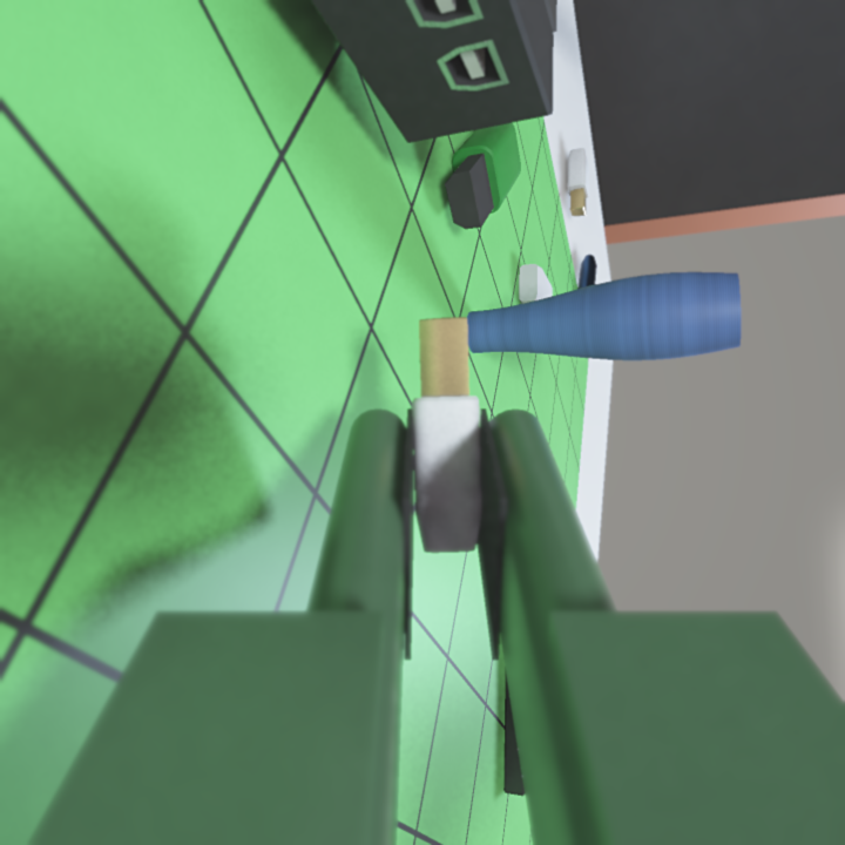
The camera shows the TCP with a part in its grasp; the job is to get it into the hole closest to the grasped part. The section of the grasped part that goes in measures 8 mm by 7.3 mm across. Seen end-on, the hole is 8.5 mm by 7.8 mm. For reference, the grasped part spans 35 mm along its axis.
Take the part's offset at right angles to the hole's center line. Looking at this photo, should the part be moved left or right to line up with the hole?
It should be moved right.

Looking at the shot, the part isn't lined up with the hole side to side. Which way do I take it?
Right

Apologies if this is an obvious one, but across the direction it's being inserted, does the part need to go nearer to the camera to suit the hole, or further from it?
nearer

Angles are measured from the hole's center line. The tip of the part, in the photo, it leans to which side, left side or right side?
left

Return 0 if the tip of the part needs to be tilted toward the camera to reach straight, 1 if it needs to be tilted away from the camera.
1

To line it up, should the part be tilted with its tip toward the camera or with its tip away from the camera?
Tilt it 12° with its tip away from the camera.

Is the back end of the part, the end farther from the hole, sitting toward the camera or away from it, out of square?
Away from it
